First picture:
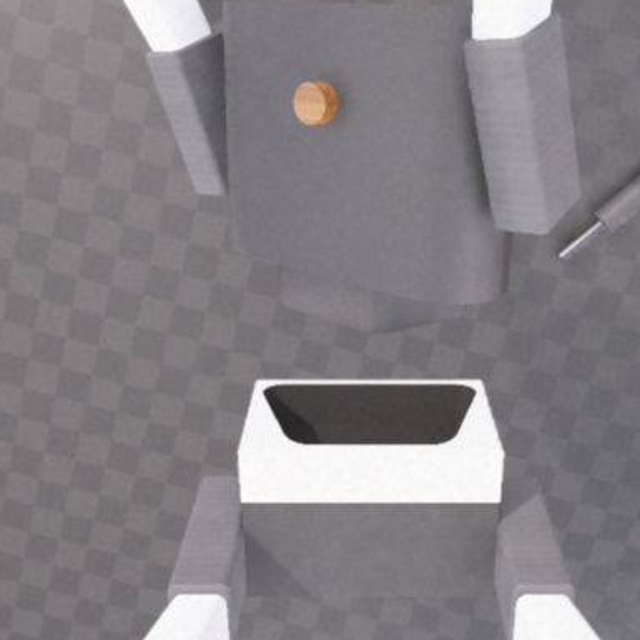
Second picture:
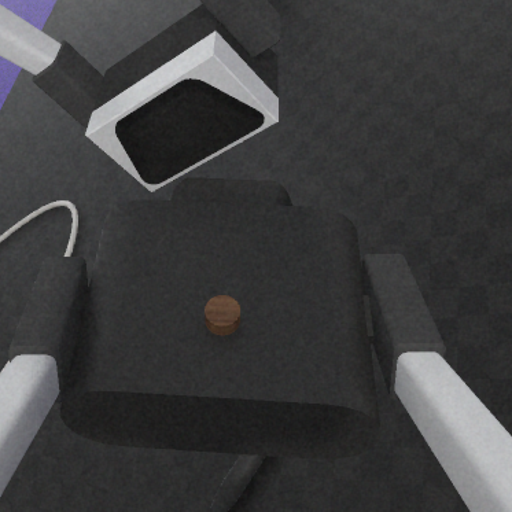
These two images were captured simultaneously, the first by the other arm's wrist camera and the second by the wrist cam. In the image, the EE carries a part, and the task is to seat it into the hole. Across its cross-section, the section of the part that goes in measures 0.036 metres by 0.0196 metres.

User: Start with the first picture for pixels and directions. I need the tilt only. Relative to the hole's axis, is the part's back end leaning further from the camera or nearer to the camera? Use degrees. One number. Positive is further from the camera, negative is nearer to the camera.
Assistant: 2
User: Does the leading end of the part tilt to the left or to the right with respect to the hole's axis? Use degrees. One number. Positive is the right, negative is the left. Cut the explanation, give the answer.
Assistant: -1
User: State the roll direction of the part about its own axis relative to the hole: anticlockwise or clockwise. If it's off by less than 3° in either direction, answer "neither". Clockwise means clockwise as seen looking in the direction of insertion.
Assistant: clockwise
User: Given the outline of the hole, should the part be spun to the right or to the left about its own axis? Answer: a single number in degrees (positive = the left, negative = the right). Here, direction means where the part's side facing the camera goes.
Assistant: -39
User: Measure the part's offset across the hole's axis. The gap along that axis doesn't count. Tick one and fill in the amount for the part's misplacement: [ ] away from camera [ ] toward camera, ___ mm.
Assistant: Away from camera, 18.4 mm
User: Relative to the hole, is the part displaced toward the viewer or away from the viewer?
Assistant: Away from the viewer
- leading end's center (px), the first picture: [358, 306]
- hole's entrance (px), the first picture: [370, 412]
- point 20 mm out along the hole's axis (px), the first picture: [370, 301]
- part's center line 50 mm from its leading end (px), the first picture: [364, 21]
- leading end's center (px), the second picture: [231, 206]
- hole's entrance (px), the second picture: [179, 129]
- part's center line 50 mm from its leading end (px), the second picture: [218, 412]
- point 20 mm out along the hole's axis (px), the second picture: [170, 188]
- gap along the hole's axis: 12.1 mm
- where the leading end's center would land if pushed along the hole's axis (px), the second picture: [233, 171]
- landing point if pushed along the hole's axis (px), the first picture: [358, 365]
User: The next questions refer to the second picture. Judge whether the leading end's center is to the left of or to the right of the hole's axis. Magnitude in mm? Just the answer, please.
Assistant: right, 14.3 mm
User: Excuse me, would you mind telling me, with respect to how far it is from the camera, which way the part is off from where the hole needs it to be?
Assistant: Too far from the camera
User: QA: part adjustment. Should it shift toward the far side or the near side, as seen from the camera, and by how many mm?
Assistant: Near side, 11.9 mm
